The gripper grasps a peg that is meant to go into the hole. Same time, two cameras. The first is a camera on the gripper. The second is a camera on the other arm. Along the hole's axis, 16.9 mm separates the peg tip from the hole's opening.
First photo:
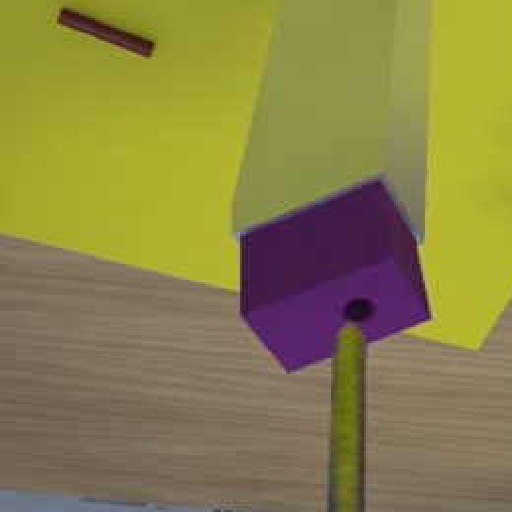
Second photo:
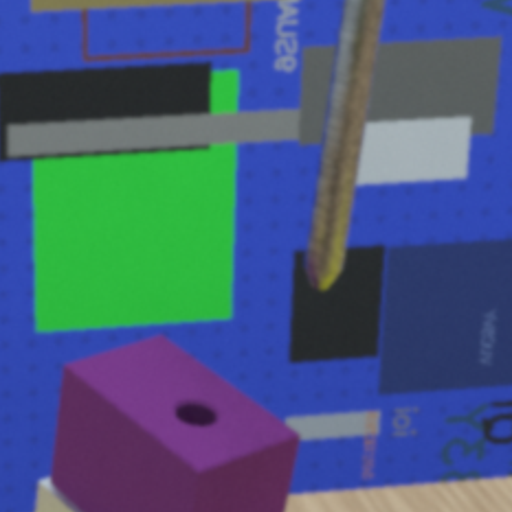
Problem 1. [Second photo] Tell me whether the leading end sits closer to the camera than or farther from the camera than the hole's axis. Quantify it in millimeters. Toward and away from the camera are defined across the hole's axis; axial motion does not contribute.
farther, 8.6 mm
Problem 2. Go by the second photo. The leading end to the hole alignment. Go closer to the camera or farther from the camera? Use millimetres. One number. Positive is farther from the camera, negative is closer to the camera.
-8.6
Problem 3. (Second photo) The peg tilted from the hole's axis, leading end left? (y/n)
no
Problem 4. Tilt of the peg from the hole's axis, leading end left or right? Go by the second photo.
right
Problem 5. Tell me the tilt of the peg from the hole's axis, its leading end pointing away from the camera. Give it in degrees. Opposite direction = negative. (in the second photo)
-5.3
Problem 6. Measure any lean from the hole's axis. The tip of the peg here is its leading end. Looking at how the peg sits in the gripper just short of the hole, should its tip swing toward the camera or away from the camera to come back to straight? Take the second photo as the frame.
Its tip should swing 5.3° away from the camera.
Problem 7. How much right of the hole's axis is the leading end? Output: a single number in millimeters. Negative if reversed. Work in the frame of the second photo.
12.4
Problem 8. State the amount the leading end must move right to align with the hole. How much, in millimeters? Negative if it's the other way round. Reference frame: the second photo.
-12.4
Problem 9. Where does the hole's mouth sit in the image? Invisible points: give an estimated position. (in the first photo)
x=359, y=312
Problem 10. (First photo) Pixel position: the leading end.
x=350, y=326
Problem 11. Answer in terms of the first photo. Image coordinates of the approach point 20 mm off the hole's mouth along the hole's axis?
x=371, y=406
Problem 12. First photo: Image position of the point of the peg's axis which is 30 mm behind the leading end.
x=346, y=507
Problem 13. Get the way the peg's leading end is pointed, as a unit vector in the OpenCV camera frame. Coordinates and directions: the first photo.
[0.00, -0.65, 0.76]
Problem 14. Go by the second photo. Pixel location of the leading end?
x=319, y=286
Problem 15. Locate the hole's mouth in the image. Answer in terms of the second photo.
x=196, y=412
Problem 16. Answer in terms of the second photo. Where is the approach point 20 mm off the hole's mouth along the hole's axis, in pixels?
x=219, y=277
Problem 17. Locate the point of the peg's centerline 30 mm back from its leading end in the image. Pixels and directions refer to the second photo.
x=355, y=57
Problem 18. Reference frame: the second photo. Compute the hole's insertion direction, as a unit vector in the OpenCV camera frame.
[-0.07, 0.87, 0.48]
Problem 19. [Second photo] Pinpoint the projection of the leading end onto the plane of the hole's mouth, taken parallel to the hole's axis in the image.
x=297, y=396
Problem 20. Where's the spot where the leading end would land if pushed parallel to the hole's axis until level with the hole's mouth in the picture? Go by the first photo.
x=341, y=248
